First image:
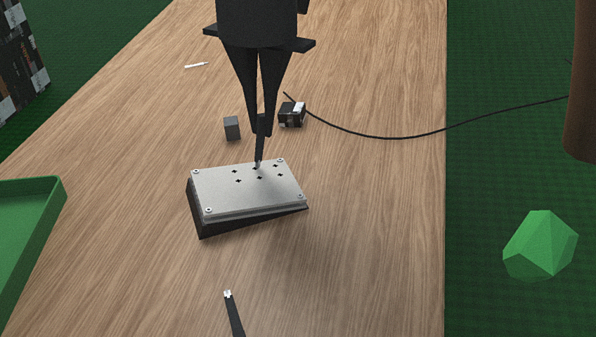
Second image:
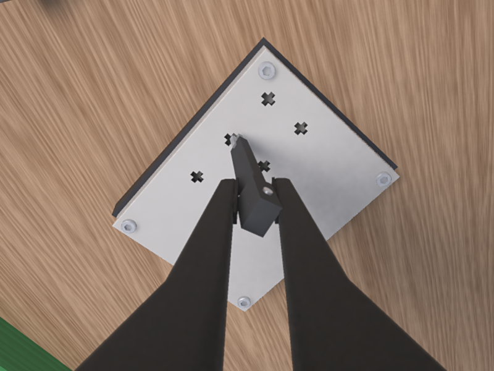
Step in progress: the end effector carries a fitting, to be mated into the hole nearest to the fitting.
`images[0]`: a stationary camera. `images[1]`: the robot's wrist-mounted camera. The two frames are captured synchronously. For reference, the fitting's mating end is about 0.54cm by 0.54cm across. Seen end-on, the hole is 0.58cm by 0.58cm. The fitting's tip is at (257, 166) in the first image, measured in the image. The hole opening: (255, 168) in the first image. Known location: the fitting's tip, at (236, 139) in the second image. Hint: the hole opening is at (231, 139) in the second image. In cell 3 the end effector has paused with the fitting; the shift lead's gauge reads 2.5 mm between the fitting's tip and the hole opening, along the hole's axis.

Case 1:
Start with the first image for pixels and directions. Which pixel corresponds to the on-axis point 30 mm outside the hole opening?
(255, 143)

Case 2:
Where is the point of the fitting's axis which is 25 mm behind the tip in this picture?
(259, 146)

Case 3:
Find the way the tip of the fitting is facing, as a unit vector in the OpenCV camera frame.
[-0.13, 0.82, 0.56]

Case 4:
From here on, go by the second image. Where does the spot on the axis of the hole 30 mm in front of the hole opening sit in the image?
(231, 169)

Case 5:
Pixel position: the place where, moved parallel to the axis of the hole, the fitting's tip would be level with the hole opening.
(236, 137)

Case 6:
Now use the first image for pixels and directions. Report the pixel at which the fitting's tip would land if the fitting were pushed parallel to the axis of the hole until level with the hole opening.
(257, 168)

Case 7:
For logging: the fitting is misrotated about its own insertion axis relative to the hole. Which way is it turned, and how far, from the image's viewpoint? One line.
counterclockwise 11 degrees

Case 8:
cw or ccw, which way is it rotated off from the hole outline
ccw

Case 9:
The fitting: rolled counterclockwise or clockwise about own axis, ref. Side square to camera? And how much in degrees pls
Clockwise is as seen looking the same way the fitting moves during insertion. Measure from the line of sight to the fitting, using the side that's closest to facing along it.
Unclear from this view: probably between 11° clockwise and 71° counterclockwise. I'd look again from closer, or from another side.

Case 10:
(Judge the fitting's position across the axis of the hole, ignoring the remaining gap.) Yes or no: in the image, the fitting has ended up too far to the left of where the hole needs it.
No

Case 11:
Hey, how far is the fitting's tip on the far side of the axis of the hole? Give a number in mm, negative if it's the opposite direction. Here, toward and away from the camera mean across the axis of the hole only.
-0.6

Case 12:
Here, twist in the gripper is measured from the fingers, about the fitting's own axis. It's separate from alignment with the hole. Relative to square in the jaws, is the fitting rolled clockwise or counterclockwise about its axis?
clockwise

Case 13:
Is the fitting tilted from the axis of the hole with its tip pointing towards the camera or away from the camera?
away

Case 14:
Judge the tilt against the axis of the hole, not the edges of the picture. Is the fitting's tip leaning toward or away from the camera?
It's leaning away from the camera.

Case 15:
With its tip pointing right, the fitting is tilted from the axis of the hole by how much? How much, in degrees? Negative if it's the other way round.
-5
